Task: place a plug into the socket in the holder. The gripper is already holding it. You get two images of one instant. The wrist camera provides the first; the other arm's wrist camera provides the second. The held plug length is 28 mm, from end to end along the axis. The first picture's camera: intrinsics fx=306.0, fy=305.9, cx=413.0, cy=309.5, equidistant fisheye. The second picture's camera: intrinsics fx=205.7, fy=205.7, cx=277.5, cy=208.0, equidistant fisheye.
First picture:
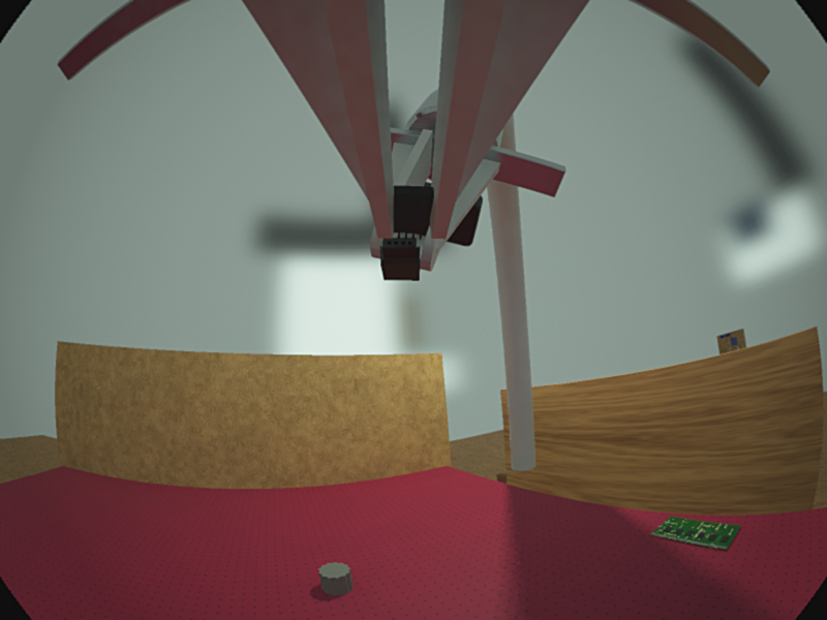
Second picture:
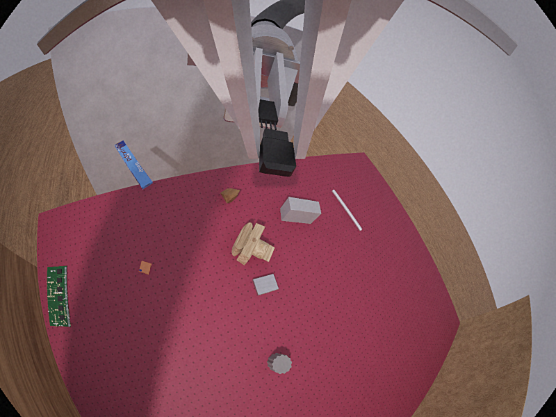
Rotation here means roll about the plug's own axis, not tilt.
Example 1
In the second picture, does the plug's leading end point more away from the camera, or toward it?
toward
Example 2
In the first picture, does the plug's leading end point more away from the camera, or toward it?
away
